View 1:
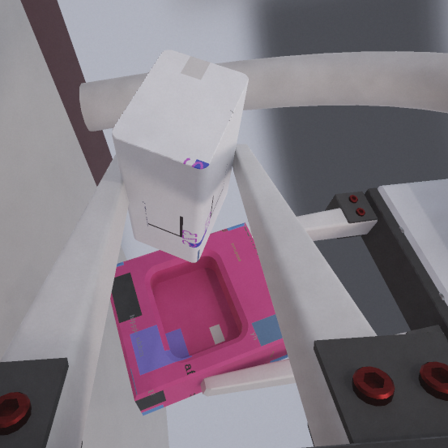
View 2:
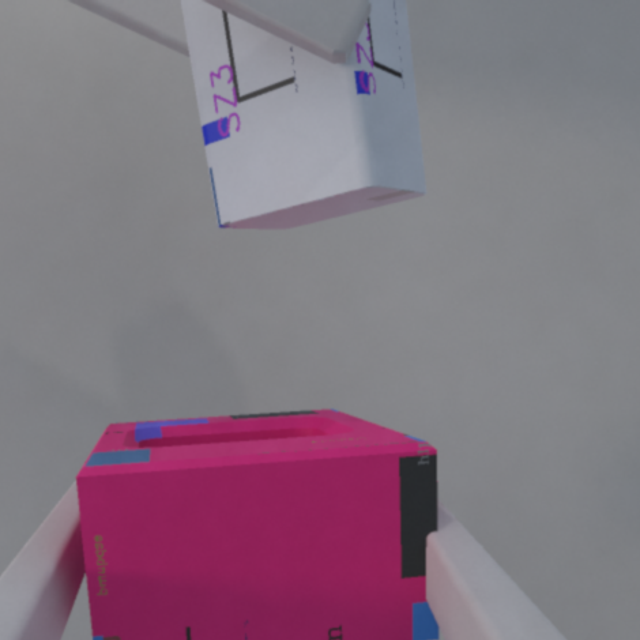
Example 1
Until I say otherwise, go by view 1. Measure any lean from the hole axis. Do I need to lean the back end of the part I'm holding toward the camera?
No.

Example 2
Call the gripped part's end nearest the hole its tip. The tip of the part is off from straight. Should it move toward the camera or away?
toward

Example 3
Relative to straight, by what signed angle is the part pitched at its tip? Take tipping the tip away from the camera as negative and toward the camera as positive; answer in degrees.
-6°

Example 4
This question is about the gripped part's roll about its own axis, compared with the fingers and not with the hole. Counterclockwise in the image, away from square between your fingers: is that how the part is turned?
No

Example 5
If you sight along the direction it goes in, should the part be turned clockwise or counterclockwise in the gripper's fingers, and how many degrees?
Counterclockwise, 25 degrees

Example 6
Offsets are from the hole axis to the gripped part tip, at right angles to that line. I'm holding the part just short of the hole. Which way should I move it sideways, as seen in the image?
Right.

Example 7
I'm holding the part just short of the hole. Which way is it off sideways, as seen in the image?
Left.

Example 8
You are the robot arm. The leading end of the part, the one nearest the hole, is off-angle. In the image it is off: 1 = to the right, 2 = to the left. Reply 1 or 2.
2

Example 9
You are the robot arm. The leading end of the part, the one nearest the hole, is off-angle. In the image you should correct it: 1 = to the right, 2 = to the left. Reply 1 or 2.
1

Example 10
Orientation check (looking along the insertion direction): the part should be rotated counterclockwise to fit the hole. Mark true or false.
True

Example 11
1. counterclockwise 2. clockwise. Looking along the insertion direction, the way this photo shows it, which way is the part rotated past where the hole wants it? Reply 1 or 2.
2

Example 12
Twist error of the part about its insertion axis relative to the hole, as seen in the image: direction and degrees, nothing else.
clockwise 42°

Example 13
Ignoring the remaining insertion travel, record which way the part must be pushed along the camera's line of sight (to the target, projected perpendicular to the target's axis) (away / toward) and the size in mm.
Toward, 17.1 mm

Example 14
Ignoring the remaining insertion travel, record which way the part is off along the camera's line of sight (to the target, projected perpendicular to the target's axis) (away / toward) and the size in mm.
Away, 17.1 mm
